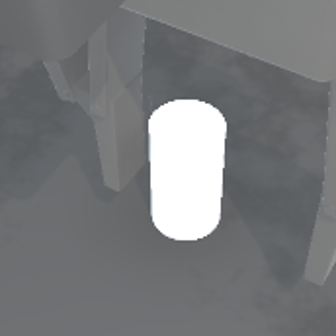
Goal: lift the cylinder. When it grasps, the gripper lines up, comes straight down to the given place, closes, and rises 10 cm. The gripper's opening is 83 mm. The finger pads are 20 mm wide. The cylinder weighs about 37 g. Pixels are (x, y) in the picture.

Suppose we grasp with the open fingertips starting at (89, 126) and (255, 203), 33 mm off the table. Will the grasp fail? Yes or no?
No
